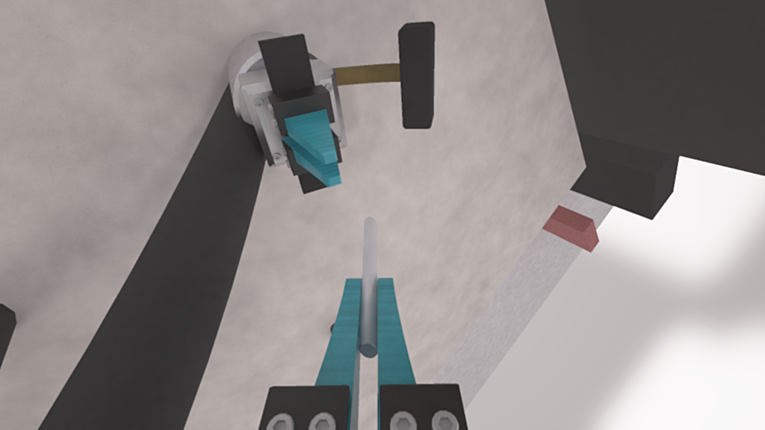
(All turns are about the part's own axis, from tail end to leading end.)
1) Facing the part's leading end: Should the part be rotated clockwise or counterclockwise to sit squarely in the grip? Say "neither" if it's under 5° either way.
Counterclockwise

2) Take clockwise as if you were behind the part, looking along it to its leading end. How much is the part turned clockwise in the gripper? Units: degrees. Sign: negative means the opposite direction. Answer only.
-10
